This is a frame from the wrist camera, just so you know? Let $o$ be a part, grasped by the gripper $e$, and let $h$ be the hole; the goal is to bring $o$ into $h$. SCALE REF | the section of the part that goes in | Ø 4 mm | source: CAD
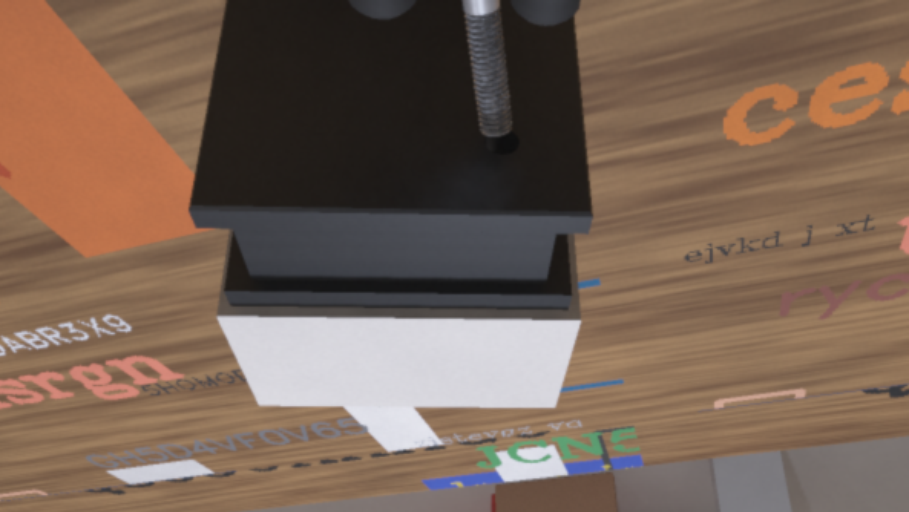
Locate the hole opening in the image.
(502, 141)
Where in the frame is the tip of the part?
(496, 128)
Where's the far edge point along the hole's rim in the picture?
(503, 128)
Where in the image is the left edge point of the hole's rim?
(485, 140)
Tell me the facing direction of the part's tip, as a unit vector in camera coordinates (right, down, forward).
[0.14, 0.64, 0.75]
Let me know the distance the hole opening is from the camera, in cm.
10.0 cm
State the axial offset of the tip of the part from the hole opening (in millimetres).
2 mm
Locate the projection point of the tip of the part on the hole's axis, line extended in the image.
(503, 131)
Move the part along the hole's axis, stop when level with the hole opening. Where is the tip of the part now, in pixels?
(495, 139)
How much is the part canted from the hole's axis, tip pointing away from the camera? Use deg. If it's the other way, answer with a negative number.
-15.7
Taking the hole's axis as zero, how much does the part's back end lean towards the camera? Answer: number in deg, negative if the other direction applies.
-15.7
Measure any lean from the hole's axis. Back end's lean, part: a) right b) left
b
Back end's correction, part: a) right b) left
a
